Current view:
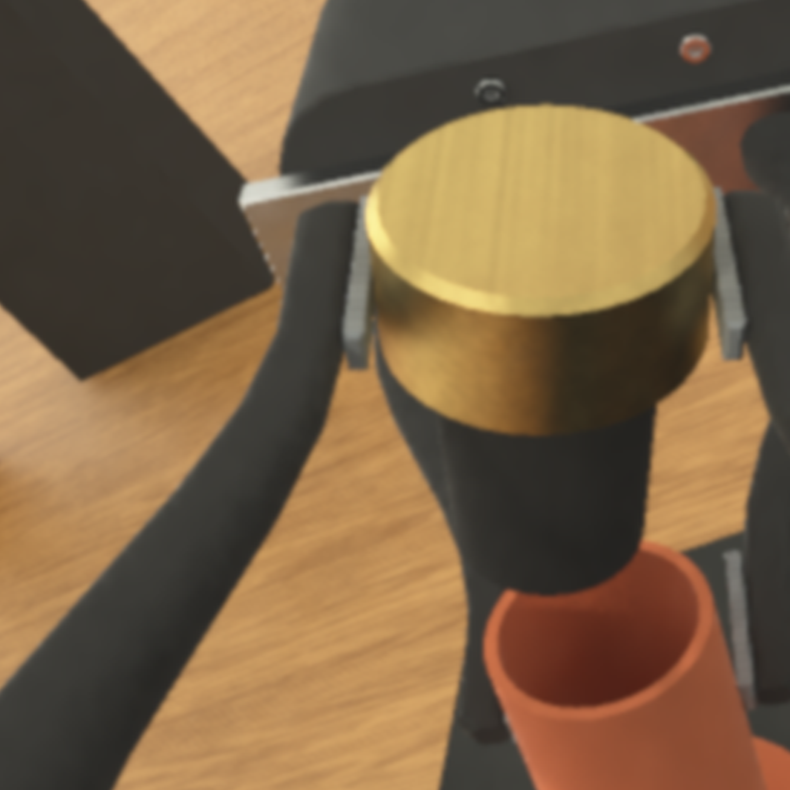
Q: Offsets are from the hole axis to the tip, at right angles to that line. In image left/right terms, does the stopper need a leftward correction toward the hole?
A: No
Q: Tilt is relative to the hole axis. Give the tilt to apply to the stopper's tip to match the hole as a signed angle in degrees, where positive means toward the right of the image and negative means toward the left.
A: +12°
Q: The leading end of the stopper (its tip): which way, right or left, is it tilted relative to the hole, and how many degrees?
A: Left, 12°
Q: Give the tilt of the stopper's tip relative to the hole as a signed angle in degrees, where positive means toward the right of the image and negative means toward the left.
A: -12°
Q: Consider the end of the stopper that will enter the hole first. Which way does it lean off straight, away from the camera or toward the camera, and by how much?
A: Away from the camera, 8°
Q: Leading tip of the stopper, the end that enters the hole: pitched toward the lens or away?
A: Away
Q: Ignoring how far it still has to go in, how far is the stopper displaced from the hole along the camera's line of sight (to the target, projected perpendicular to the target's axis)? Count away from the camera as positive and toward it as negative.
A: +1.6 mm
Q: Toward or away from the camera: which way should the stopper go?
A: Toward the camera
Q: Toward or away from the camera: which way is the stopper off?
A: Away from the camera
